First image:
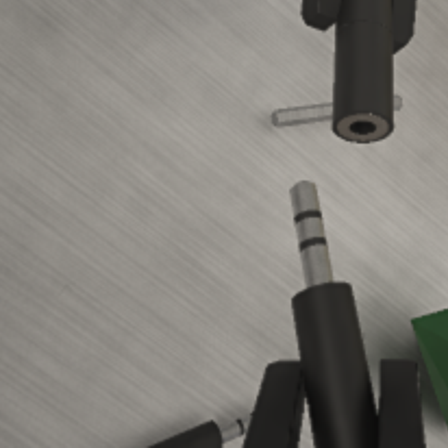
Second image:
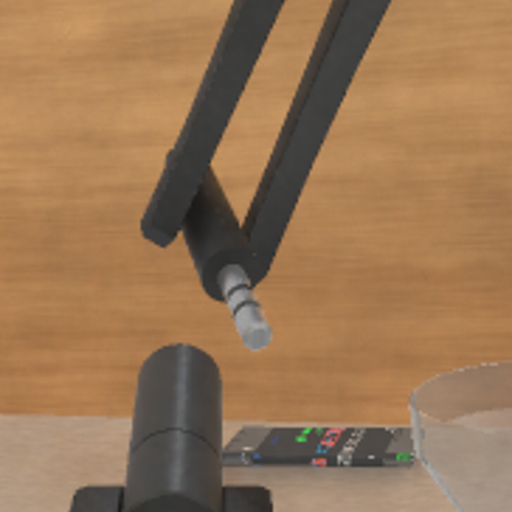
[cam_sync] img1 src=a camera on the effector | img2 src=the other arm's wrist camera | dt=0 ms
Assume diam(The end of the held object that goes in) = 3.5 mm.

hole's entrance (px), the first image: (362, 127)
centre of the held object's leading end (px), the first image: (302, 184)
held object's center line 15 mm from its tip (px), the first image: (323, 303)
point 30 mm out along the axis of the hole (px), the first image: (360, 355)
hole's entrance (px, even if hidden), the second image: (179, 383)
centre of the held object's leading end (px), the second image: (258, 338)
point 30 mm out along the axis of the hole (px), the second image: (187, 254)
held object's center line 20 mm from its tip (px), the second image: (220, 251)
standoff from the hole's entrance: 0.0104 m
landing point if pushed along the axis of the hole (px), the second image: (261, 389)
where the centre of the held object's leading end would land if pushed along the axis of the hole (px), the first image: (306, 113)
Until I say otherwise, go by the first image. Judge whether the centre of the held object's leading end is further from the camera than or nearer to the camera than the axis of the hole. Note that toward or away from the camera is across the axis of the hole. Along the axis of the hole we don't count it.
nearer
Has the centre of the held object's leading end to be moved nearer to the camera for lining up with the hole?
no
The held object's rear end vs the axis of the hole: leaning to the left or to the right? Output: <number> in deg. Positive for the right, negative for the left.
+13
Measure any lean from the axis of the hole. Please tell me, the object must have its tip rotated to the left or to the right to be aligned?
To the right.
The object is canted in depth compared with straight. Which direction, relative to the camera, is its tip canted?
Toward the camera
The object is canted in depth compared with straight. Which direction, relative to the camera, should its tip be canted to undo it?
Away from the camera
